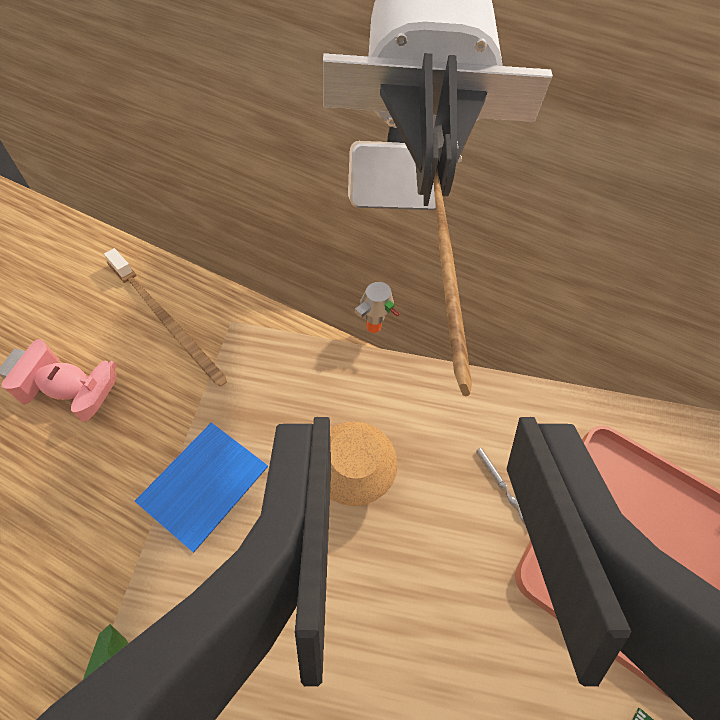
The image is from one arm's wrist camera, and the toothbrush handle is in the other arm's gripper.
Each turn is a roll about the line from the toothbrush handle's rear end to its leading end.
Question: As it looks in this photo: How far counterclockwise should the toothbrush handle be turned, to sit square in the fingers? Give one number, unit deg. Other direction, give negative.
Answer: -26

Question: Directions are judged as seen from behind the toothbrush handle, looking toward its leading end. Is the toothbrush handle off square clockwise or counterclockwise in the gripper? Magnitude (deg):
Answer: clockwise, 26°
